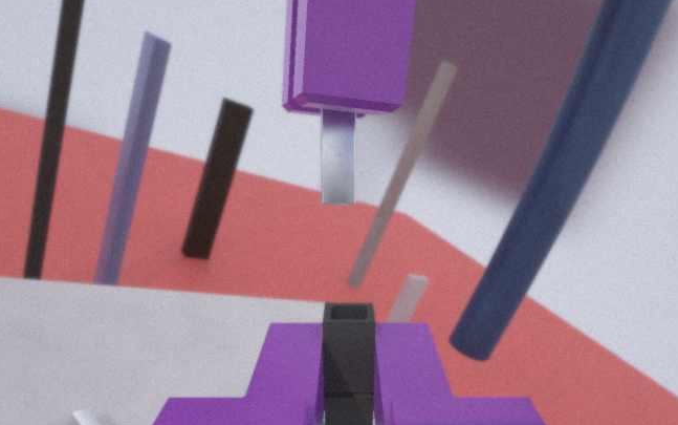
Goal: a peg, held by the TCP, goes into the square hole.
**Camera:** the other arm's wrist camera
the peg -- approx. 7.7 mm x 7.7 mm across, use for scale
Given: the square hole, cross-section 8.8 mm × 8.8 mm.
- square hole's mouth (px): (348,311)
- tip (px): (338,204)
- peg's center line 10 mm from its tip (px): (338,159)
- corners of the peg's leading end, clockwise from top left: (321,203), (356,203), (354,205), (322,205)
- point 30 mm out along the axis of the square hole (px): (348,185)
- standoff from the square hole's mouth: 25.4 mm
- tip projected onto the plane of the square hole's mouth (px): (339,307)
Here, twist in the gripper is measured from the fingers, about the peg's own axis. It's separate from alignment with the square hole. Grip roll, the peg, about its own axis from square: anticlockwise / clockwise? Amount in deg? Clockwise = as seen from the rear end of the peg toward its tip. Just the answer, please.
12° clockwise
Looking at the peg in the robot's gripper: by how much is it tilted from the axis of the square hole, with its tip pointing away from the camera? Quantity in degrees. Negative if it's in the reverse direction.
-13
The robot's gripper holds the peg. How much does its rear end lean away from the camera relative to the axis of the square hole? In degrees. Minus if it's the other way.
13
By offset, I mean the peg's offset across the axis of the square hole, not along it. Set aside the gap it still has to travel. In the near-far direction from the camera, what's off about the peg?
It's too far from the camera.
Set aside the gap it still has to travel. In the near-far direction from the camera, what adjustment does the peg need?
Move it nearer the camera.
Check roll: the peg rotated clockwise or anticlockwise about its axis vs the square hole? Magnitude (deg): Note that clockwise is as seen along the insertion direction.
1° anticlockwise
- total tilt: 13°
